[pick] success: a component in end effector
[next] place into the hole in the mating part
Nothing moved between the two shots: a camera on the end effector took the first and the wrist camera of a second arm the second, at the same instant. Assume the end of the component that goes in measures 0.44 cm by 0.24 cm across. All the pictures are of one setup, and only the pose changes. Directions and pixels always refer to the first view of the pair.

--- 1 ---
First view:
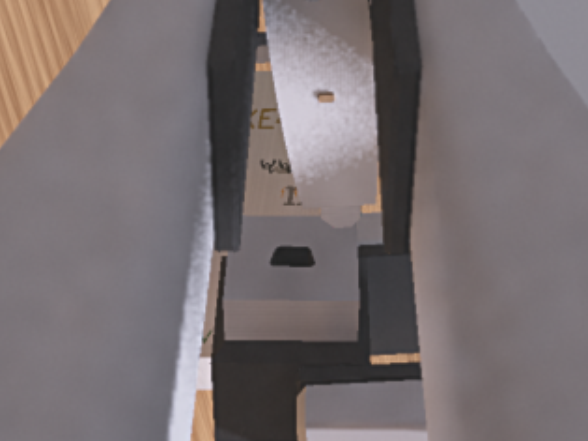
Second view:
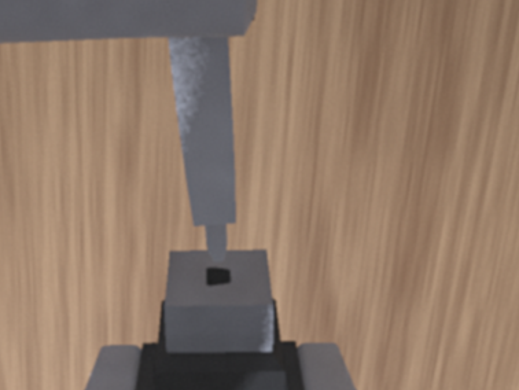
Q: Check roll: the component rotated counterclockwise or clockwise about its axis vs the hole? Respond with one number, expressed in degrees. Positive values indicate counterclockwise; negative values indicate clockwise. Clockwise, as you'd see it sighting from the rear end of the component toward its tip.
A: 0.0
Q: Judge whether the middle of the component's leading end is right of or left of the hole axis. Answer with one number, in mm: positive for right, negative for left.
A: 5
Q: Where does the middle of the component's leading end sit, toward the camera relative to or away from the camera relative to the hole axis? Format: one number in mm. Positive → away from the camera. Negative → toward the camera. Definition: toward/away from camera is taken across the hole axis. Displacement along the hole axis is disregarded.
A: 0

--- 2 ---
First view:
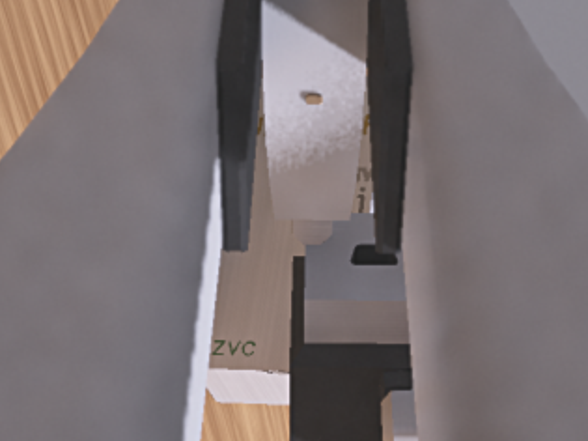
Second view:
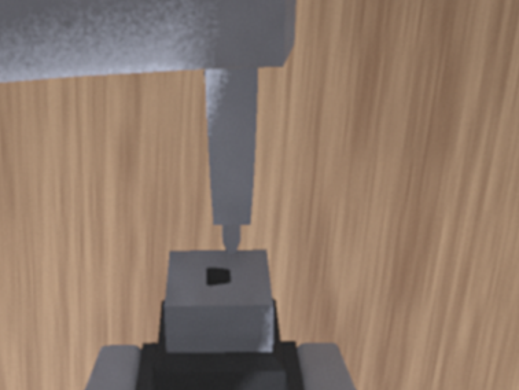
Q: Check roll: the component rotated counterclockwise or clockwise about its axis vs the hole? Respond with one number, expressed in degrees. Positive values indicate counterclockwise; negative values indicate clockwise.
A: 0.0
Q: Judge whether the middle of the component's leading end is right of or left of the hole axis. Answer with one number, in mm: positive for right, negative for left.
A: -7
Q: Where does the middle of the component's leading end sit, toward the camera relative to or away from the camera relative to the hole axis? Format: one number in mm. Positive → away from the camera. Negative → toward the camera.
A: 1

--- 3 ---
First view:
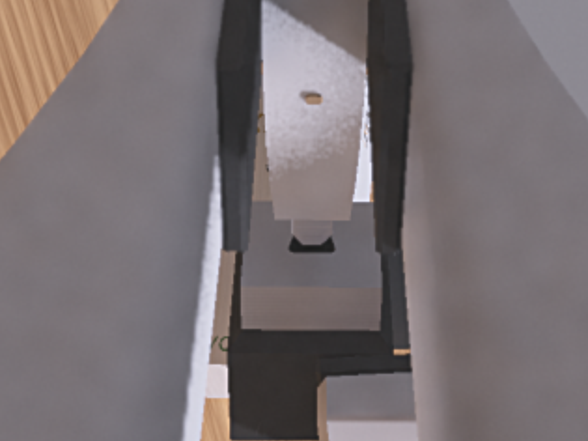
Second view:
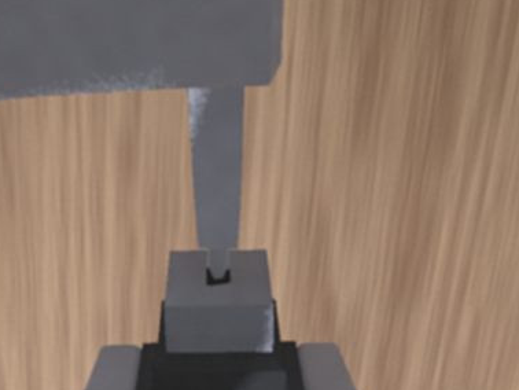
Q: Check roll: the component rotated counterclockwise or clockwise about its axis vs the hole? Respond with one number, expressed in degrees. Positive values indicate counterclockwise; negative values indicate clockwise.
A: 0.0
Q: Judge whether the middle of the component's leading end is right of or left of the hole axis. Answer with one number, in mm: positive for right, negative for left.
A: 0
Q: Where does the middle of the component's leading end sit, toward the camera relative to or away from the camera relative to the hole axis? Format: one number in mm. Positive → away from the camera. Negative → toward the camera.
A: 0

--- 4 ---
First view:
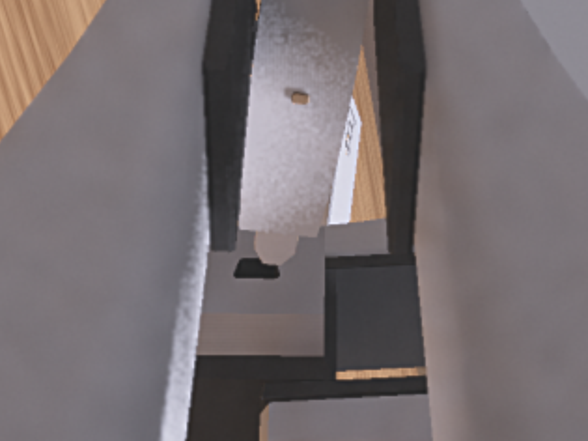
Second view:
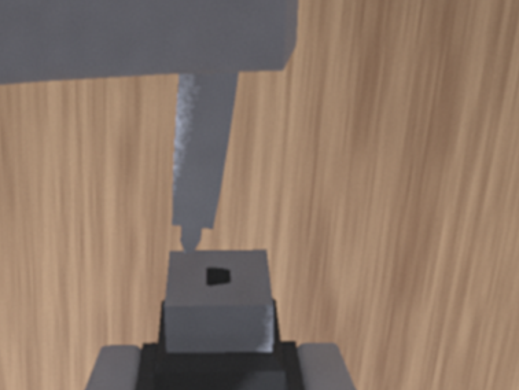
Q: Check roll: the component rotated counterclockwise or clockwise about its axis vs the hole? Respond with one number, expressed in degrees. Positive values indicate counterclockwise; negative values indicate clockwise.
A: 0.0
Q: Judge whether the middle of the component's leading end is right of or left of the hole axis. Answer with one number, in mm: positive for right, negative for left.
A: 2
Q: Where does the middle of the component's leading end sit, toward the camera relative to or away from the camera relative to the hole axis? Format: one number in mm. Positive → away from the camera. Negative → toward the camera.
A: -3

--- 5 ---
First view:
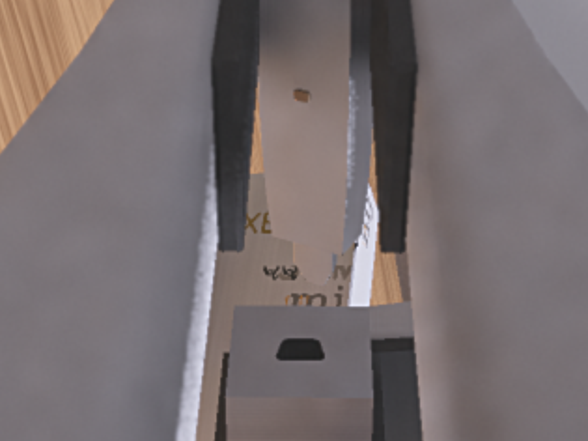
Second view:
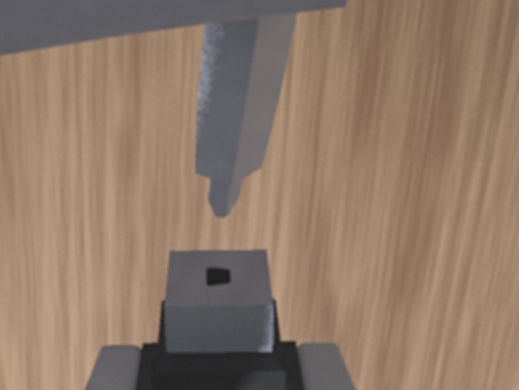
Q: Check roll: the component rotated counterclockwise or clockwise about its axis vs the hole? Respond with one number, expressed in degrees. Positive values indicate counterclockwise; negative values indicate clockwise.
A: -27.5
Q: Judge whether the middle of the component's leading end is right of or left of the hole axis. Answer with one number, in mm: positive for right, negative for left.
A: 2
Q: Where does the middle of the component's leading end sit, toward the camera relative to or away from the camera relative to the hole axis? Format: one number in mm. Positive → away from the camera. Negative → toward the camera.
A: 0

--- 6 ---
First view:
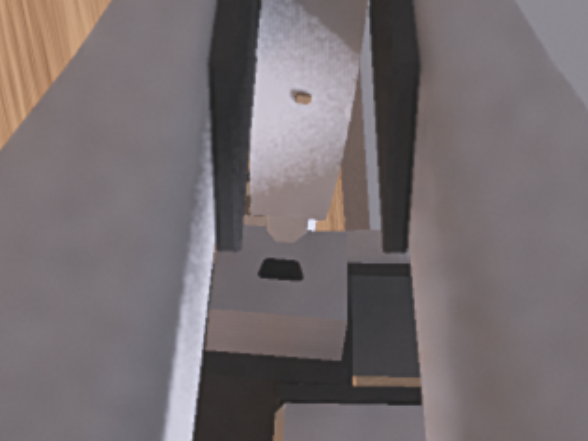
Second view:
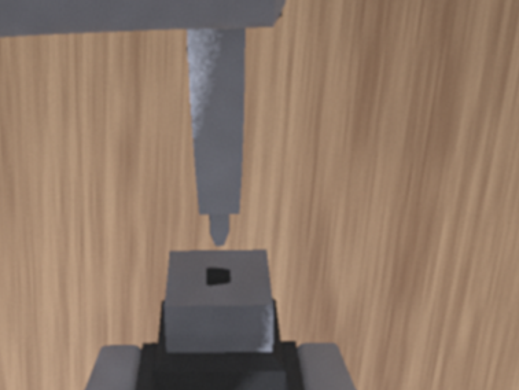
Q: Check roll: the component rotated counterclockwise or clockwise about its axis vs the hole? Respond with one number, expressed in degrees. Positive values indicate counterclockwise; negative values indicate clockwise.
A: 0.0
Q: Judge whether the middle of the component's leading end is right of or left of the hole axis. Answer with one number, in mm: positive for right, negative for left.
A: 0
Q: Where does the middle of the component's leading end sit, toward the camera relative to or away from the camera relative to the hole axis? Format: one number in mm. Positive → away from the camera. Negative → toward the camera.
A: 0
